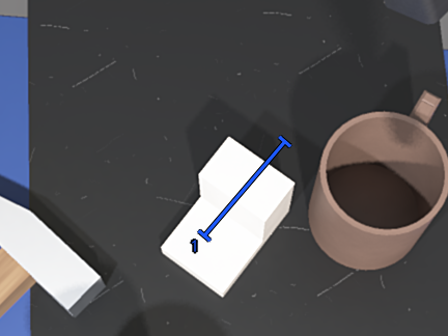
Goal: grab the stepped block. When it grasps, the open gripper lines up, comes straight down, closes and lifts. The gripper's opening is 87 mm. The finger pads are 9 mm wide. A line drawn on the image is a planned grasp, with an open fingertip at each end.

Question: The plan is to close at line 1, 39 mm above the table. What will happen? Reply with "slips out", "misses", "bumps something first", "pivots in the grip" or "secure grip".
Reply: secure grip
